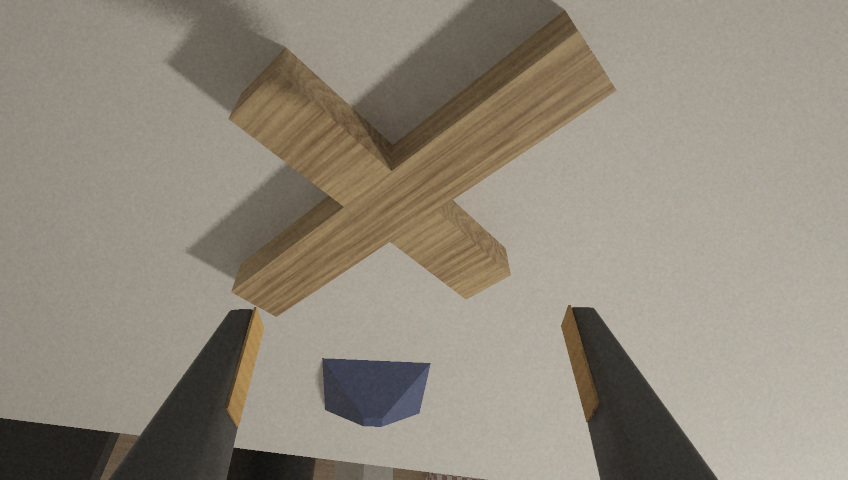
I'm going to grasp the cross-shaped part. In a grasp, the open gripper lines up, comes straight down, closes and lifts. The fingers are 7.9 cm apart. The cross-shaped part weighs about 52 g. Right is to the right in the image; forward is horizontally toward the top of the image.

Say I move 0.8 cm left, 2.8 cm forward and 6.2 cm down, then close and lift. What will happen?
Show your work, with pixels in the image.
Open fingertips: (258, 99) and (513, 99)
Their height above the table: 0.6 cm
Way in: a finger hits the cross-shaped part at (254, 127).
Answer: A finger hits the cross-shaped part on the way in.

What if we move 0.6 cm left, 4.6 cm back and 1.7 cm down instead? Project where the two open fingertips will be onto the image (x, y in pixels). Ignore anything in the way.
(284, 359) and (510, 357)

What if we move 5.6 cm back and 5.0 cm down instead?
(318, 300) and (510, 299)

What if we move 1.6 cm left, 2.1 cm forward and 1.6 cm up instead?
(141, 322) and (525, 319)

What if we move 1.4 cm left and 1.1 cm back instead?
(218, 343) and (505, 341)

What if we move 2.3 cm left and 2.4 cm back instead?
(199, 368) and (468, 365)
